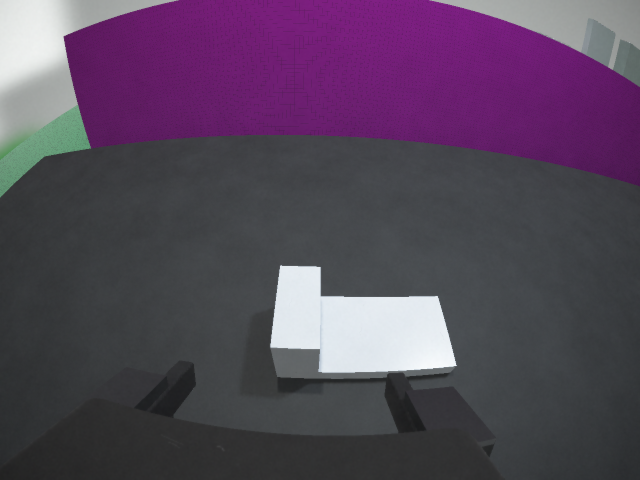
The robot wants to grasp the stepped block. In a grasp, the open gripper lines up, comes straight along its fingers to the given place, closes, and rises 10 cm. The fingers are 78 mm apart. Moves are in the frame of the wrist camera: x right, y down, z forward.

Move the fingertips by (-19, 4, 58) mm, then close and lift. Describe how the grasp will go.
It's held firmly, and lifts cleanly.

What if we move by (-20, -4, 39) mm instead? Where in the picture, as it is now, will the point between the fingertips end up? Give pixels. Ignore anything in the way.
(257, 341)

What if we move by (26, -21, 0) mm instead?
(354, 336)

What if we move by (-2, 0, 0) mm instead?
(283, 383)

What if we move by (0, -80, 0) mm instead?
(285, 177)

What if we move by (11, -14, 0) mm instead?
(315, 351)
